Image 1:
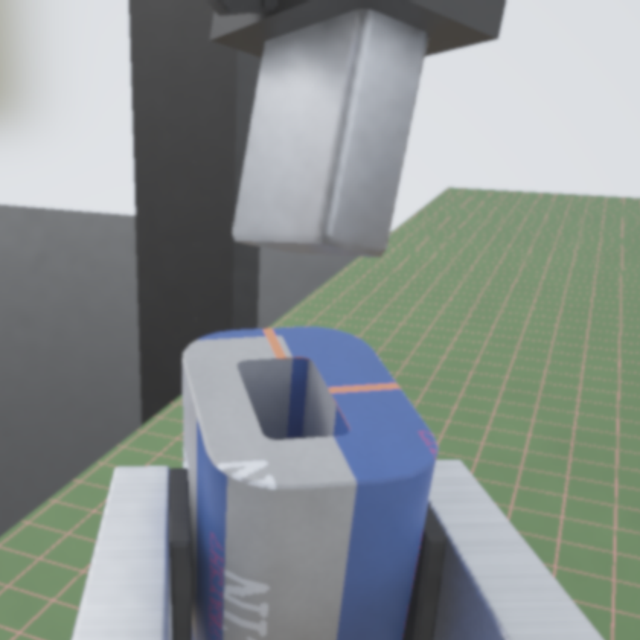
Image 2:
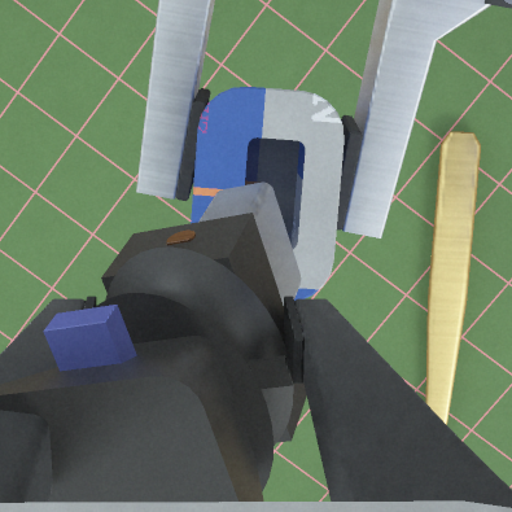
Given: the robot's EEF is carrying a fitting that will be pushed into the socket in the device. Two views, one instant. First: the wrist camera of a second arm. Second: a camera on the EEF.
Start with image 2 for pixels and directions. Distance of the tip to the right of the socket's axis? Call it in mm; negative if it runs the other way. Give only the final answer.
-2.3
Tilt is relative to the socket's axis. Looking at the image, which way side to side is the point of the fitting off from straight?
Right
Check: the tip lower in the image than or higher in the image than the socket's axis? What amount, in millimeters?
Lower, 5.3 mm
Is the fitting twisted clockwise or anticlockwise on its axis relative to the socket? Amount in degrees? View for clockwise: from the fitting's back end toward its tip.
Anticlockwise, 19°
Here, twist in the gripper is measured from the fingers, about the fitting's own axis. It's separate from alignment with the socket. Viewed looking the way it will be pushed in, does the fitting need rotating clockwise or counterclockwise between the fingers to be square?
clockwise
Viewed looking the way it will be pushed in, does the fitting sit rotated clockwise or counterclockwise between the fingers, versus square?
counterclockwise
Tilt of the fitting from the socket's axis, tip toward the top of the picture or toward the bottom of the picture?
Up
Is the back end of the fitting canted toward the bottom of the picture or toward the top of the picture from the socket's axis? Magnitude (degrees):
Down, 20°
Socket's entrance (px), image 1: [289, 394]
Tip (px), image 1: [303, 248]
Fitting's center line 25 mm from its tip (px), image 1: [345, 20]
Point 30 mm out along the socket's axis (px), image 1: [308, 134]
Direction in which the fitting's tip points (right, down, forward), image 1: [-0.16, 0.98, 0.15]
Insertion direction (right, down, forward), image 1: [0.01, 0.85, 0.53]
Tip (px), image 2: [260, 236]
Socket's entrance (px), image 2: [272, 194]
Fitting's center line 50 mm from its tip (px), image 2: [163, 426]
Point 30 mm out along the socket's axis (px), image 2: [276, 212]
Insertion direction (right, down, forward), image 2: [0.04, -0.08, 1.00]
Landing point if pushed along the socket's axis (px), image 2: [259, 224]
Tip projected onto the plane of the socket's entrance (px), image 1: [294, 372]
